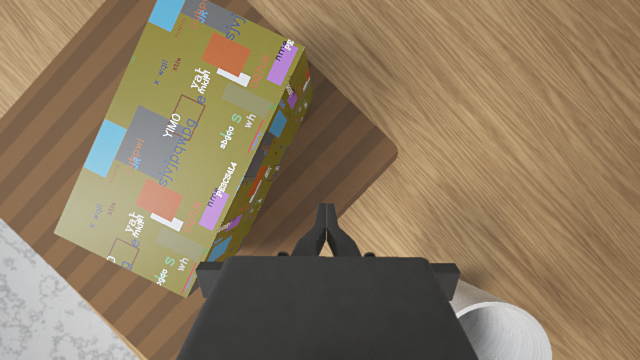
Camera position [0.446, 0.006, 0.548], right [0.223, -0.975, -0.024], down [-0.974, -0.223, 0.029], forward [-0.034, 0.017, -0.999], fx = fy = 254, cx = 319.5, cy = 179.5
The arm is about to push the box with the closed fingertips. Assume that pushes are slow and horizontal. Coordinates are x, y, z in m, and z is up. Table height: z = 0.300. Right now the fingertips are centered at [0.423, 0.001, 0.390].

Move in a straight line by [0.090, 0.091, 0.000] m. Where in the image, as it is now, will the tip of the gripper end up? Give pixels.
[216, 37]

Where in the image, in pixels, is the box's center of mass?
[212, 149]

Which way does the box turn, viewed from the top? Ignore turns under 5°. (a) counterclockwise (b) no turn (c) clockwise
a

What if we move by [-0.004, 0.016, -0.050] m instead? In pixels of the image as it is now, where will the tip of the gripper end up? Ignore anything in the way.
[306, 202]

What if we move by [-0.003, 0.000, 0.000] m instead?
[325, 215]

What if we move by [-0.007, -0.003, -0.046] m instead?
[327, 211]

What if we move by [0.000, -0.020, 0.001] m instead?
[356, 217]

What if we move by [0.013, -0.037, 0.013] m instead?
[393, 207]

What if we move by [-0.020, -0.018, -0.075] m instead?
[340, 224]

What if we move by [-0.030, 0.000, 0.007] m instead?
[314, 260]

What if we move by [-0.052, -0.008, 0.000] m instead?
[319, 292]
